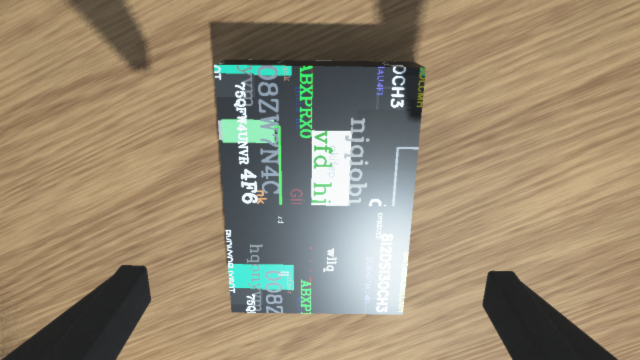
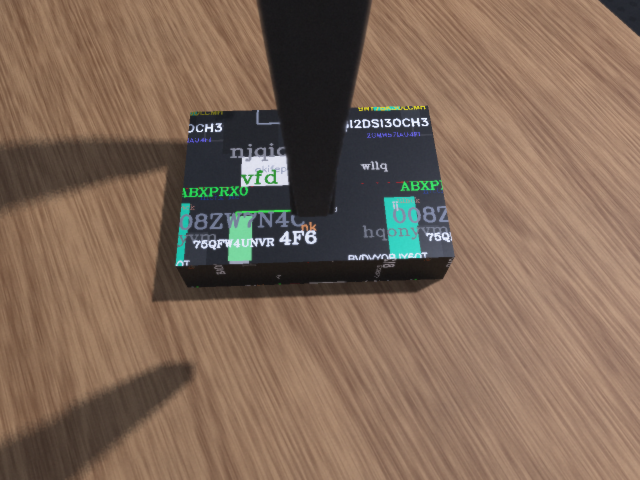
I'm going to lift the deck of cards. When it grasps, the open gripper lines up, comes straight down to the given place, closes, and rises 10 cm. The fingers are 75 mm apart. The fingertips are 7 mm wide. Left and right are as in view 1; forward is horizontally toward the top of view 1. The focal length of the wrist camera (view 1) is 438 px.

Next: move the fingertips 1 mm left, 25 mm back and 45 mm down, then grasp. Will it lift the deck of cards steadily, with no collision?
No.

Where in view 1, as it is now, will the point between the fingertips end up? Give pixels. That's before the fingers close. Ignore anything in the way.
(315, 272)

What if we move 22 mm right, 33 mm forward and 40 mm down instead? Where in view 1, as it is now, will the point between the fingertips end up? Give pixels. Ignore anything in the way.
(395, 104)

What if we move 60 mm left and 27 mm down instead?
(106, 229)

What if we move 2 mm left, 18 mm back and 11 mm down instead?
(310, 320)

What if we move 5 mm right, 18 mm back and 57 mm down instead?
(331, 237)
